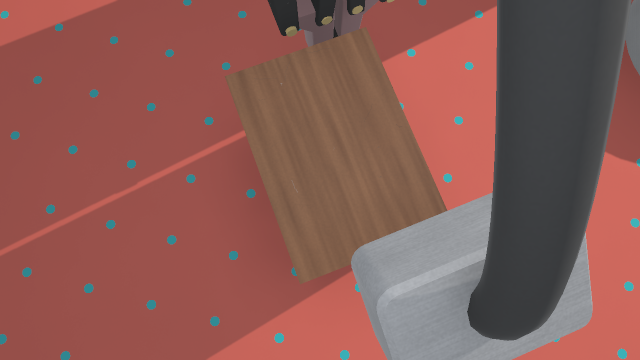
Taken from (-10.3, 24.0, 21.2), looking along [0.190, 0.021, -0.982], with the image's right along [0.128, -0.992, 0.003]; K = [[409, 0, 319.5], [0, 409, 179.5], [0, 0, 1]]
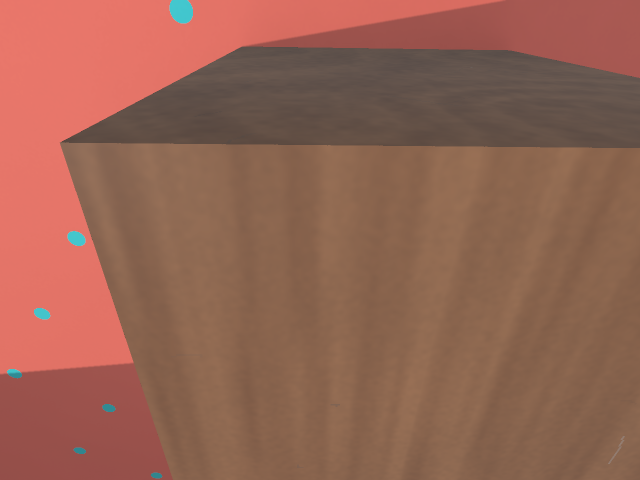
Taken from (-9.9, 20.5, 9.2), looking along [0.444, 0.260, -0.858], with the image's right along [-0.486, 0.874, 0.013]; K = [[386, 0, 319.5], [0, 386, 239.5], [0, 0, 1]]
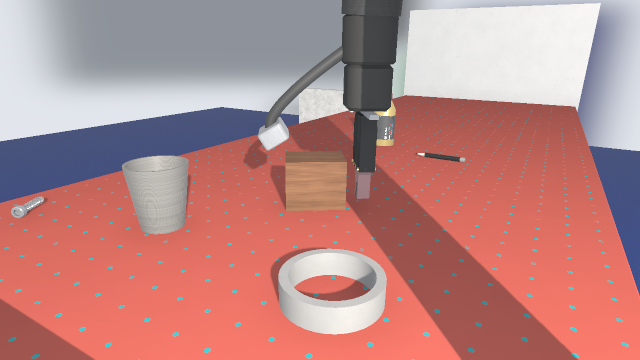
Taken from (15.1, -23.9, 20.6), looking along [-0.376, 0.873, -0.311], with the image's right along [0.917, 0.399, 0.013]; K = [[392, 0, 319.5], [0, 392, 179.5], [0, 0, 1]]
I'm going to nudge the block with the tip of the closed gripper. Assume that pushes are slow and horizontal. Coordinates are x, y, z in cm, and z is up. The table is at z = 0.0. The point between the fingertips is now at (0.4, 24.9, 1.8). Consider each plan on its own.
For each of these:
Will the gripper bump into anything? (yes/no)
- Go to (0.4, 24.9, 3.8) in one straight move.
no
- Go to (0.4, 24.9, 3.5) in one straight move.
no
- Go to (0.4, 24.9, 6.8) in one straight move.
no
